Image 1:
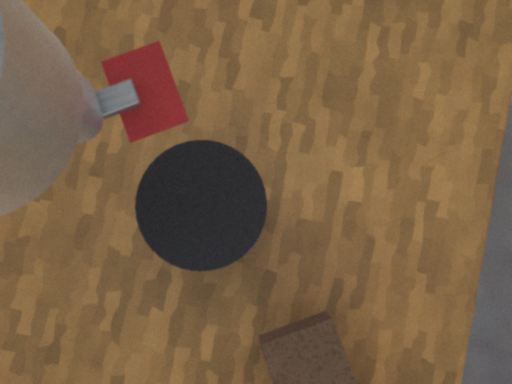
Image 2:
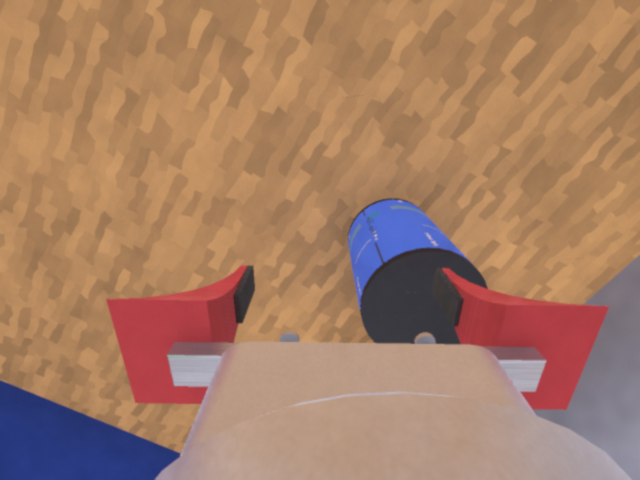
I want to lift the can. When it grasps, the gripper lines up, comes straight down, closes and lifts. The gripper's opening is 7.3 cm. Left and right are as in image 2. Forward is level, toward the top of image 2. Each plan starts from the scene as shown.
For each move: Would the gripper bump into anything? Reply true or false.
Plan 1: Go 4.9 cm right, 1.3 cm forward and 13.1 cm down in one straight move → true
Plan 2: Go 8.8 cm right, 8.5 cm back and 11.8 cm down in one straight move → true
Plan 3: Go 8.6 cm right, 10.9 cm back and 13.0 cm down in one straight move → true
